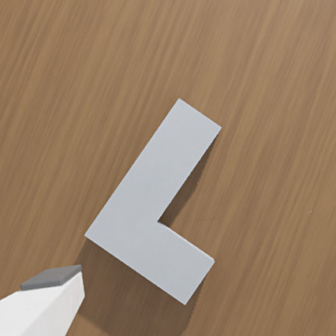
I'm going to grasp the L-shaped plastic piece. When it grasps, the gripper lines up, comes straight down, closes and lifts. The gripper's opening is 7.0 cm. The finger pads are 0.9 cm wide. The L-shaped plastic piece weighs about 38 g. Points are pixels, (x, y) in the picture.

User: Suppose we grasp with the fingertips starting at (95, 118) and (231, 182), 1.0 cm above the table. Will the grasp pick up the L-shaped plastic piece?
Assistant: Yes.
